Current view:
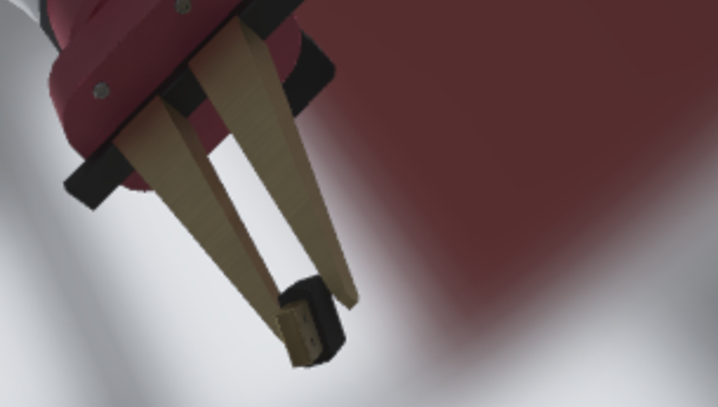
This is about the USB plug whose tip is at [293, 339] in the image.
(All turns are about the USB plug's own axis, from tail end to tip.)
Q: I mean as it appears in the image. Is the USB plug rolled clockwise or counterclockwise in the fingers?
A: clockwise
